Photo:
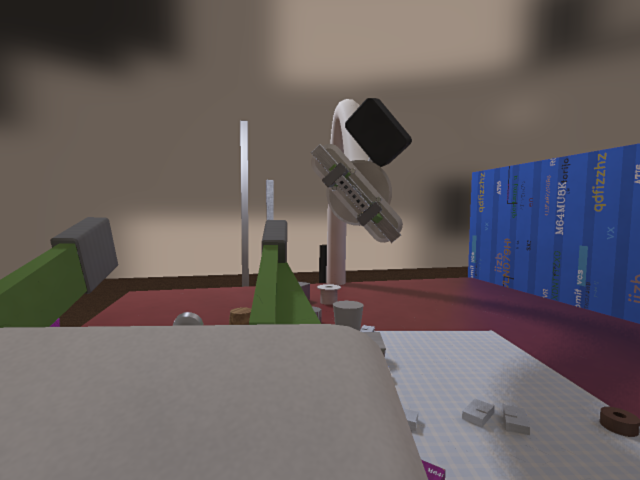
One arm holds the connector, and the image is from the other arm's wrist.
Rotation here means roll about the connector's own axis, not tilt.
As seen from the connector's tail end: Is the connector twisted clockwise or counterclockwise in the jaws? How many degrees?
0 deg
